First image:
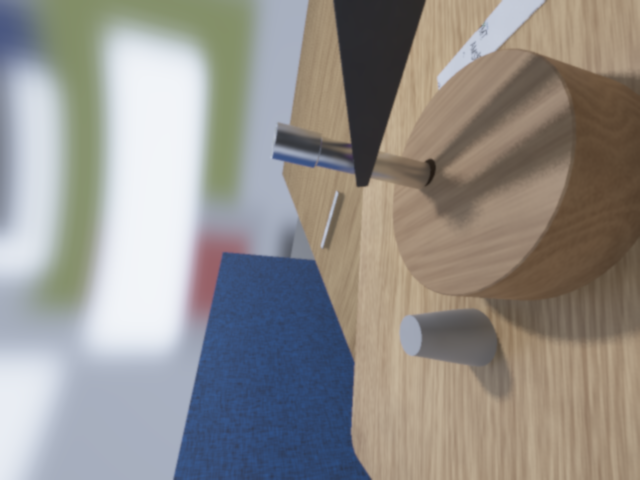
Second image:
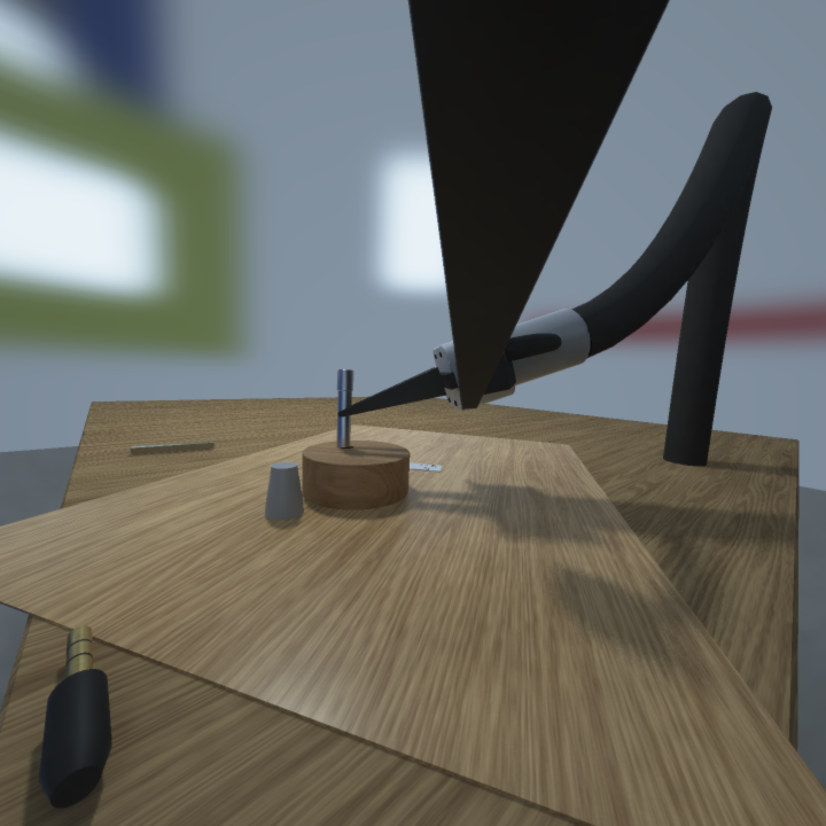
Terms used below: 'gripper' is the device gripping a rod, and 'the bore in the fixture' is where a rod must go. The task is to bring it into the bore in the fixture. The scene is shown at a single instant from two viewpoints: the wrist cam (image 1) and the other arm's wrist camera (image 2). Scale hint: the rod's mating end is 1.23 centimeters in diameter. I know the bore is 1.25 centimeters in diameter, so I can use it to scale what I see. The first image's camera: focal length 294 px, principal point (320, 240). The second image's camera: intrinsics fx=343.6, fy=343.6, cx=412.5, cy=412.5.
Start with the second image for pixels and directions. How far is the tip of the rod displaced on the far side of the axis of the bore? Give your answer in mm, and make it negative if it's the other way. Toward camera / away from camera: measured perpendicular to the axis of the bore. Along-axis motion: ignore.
0.7
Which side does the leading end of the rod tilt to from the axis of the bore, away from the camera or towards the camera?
Towards
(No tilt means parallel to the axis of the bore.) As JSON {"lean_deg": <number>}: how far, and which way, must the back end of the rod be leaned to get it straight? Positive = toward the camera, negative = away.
{"lean_deg": 4}
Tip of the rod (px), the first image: (422, 176)
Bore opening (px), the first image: (427, 172)
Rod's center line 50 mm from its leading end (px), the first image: (317, 151)
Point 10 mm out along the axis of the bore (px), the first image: (407, 169)
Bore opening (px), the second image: (346, 447)
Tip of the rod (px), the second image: (343, 446)
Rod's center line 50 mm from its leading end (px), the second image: (345, 390)
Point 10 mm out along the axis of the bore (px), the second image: (346, 436)
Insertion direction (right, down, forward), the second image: [-0.04, 0.99, 0.12]
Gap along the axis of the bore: 0.5 mm
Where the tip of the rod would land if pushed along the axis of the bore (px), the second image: (343, 446)
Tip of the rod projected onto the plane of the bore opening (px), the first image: (423, 176)
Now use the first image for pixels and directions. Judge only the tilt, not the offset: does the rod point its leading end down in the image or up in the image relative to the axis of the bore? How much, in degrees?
Down, 3°
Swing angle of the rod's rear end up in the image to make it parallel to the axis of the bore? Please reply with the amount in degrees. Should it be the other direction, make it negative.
-3
